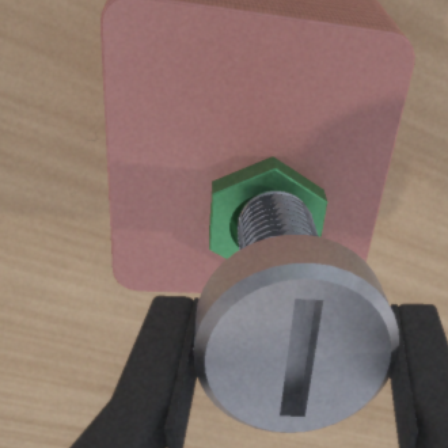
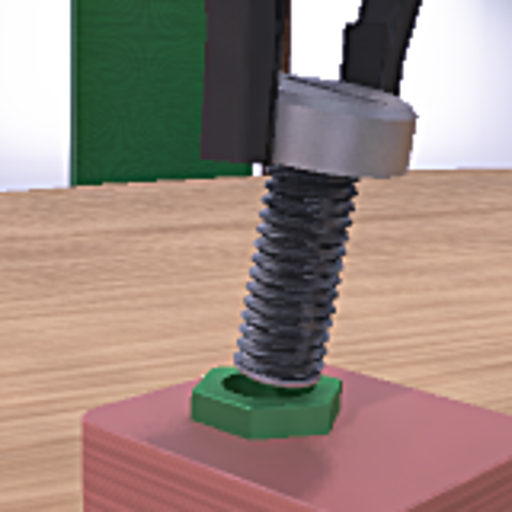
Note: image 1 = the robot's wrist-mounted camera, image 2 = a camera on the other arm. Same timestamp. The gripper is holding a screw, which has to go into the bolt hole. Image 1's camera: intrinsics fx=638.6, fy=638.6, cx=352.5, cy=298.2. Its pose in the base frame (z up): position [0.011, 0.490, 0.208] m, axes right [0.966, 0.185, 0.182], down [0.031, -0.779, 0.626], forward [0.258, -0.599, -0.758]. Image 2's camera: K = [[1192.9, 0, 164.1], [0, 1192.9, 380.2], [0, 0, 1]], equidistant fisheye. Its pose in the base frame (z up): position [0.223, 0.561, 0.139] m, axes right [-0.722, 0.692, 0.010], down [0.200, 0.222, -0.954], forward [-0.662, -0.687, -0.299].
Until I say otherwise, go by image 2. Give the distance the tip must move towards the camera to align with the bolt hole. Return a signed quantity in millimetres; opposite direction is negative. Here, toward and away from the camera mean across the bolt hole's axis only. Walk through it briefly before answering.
Image 2: tip at (277, 371), bolt hole at (268, 384)
Image 1: tip at (275, 224), bolt hole at (268, 226)
Let g be the gap along the axis, d the offset away from image 2's camera, and s the offset to the right in image 2
s ≈ 1.8 mm
In image 2 it looks 2.9 mm out along the axis: 0.95 g + 0.3 d = 2.9
In image 1 it looks 2.0 mm across the axis (right is positive): -0.89 d - 0.46 s = 2.0
Solving: g = 4.1 mm, d = -3.2 mm
So: -3.2
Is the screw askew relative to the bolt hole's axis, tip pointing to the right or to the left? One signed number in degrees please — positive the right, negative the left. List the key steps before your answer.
Tip at (277, 371)
50 mm back along its center line: (318, 146)
If it were straight, that would be at (285, 140)
The difference has a component of 33.1 px to the right
At about 4.86 px/mm, that's 33.1 / 4.86 = 6.8 mm
Its back end leans asin(6.8 / 50) = 8° that way, so its tip points to the left
So: -8
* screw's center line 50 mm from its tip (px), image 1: (293, 325)
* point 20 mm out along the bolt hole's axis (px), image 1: (274, 270)
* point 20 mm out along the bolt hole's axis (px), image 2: (271, 295)
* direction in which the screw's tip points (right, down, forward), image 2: [-0.14, 0.92, 0.38]
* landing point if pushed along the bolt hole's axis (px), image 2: (276, 389)
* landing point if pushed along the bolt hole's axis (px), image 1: (274, 216)
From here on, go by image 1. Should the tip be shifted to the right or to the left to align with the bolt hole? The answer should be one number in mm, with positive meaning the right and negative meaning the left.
-2.1
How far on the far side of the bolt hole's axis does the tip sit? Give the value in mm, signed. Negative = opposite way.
-3.1
